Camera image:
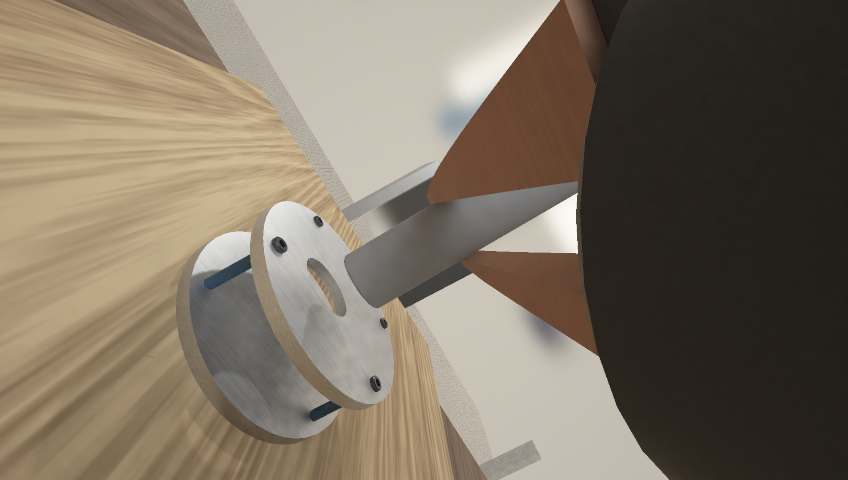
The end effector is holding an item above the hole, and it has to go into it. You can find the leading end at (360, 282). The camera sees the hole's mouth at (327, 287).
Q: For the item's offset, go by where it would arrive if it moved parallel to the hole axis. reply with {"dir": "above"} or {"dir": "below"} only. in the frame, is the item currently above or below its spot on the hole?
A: {"dir": "below"}
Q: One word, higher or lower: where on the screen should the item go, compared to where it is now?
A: higher
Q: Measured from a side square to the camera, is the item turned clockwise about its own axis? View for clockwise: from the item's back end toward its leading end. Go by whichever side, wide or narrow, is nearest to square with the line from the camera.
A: No
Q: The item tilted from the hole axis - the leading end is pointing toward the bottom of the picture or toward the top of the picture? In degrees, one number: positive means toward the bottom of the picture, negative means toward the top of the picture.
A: 2
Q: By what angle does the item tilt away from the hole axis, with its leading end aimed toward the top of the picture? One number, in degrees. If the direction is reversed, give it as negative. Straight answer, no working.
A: -2
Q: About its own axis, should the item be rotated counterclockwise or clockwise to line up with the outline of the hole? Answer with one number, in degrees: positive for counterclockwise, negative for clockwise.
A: 2
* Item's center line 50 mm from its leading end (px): (452, 229)
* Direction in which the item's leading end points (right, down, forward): [-0.86, 0.51, 0.05]
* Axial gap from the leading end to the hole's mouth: 15.1 mm
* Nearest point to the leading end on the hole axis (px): (355, 272)
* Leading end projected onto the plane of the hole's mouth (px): (333, 297)
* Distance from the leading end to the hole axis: 5.6 mm
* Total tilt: 2°
